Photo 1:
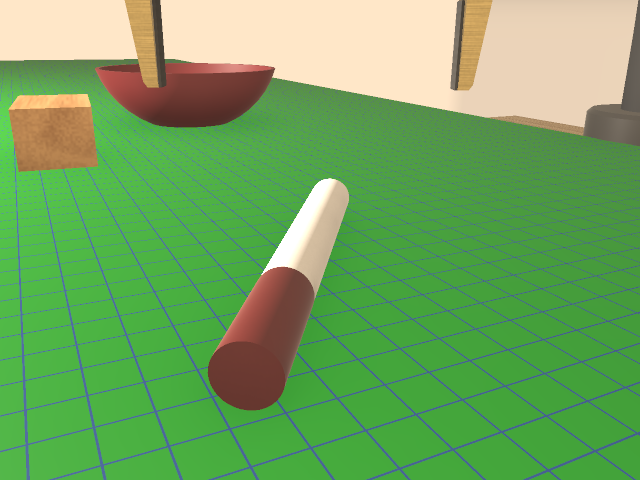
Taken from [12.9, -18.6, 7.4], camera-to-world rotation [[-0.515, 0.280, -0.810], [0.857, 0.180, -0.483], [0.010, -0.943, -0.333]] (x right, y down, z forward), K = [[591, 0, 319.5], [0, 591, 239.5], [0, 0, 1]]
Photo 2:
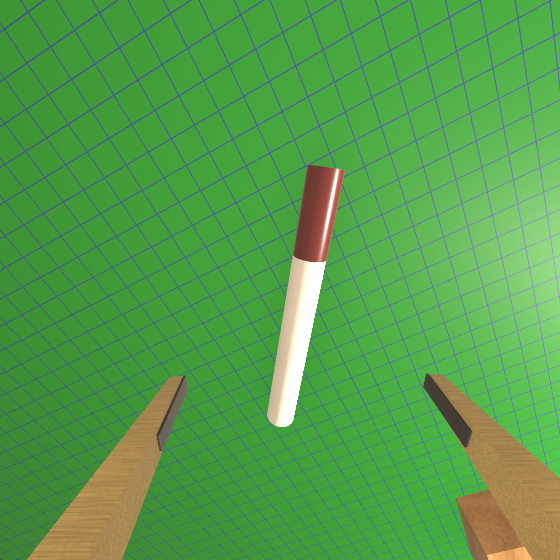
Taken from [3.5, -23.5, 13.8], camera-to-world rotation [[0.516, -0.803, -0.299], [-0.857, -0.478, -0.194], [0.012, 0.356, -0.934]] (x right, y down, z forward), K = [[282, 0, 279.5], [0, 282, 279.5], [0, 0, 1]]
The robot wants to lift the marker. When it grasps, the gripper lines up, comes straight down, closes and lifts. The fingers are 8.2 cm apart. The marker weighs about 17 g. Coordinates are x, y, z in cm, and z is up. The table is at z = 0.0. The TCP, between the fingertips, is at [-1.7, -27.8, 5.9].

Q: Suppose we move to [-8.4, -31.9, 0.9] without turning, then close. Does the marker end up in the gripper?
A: No
